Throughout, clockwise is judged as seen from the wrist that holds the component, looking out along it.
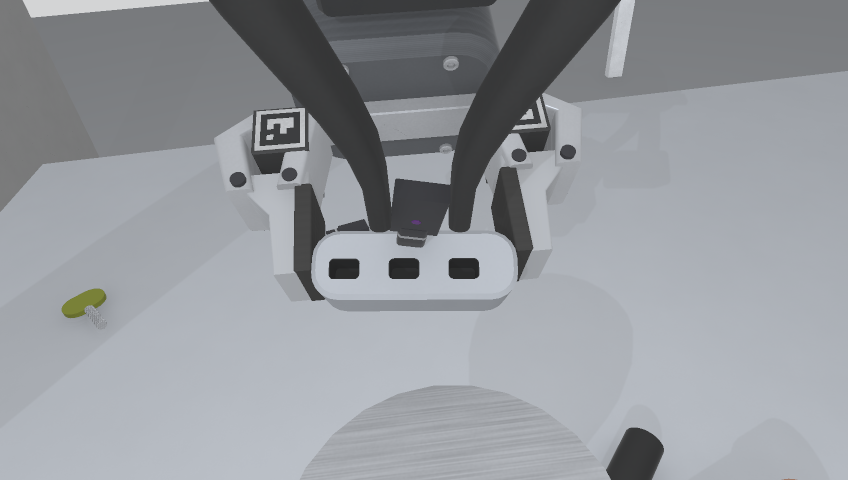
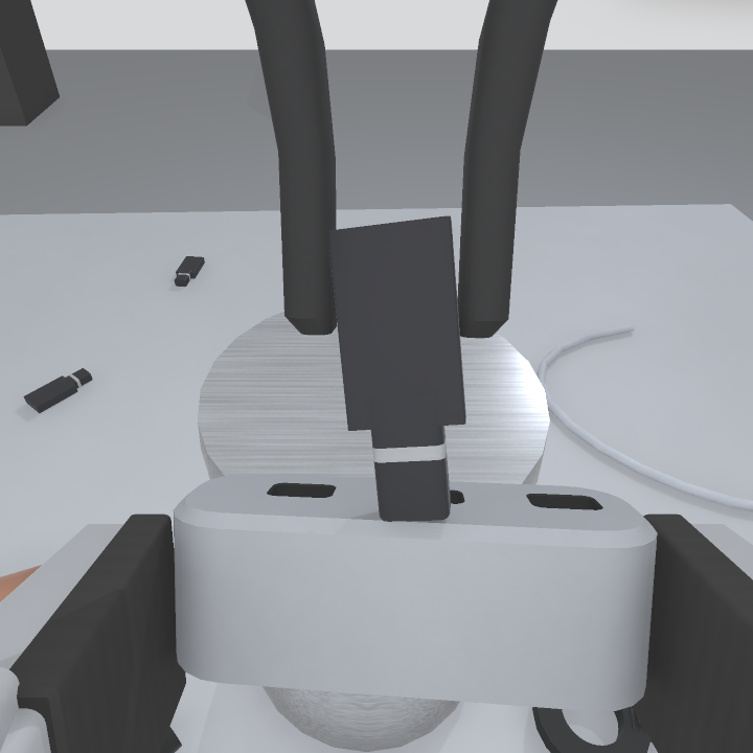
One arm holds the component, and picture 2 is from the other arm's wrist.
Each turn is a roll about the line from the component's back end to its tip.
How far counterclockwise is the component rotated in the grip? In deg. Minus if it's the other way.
-4.7
